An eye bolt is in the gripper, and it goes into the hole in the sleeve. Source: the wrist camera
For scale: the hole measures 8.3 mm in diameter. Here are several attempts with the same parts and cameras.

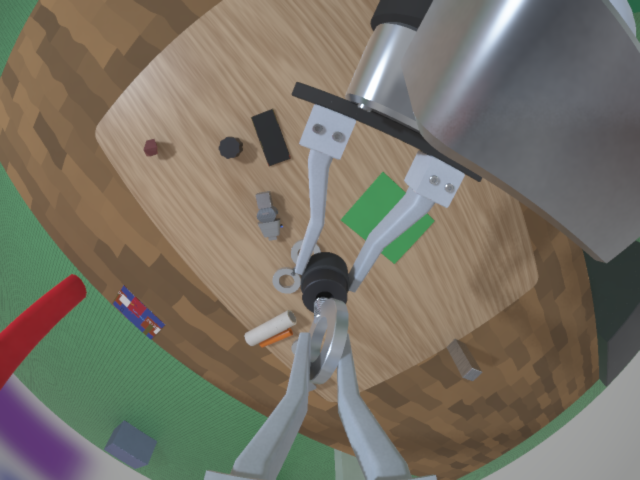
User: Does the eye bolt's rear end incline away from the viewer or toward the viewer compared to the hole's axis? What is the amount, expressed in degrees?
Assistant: 2° away
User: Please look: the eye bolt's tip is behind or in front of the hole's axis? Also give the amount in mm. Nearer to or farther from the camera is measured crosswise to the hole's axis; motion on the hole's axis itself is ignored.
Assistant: 1.6 mm behind
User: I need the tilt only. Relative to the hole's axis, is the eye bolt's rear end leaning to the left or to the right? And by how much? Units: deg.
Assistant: 1° right
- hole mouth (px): (324, 298)

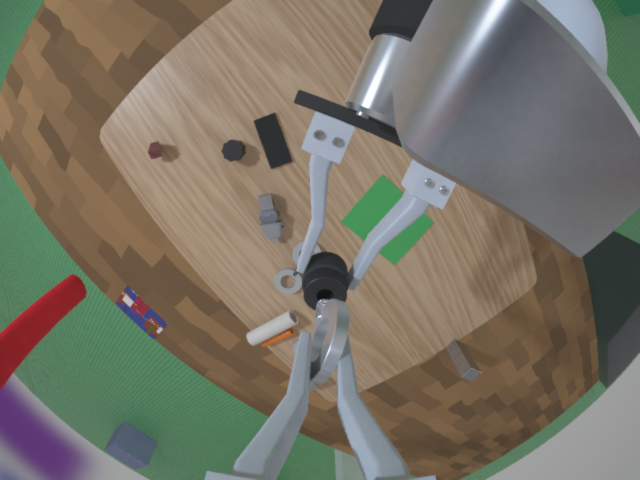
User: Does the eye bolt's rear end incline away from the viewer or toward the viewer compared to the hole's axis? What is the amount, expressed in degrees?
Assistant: 0°
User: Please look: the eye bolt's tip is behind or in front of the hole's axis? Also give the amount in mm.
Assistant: 0.0 mm
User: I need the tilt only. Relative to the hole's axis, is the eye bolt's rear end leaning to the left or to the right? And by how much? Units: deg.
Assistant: 0°
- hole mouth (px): (325, 296)
